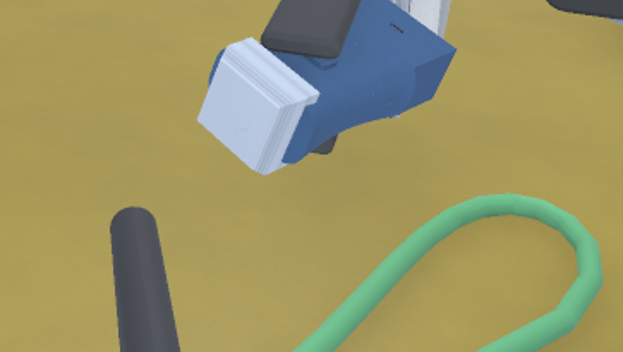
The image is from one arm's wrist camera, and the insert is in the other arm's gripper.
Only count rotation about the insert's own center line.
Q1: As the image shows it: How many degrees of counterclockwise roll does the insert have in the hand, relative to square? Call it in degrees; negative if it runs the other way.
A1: -18
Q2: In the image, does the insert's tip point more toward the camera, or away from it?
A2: Toward
